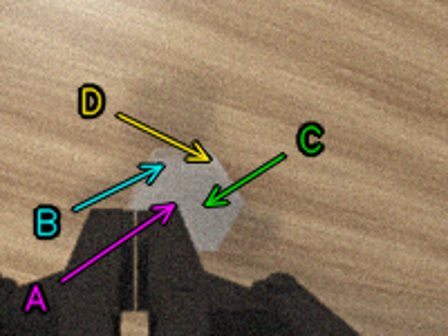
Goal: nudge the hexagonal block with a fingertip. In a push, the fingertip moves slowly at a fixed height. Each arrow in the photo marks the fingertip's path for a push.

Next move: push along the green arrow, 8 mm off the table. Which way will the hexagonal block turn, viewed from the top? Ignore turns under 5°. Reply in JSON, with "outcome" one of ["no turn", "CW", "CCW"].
{"outcome": "CW"}
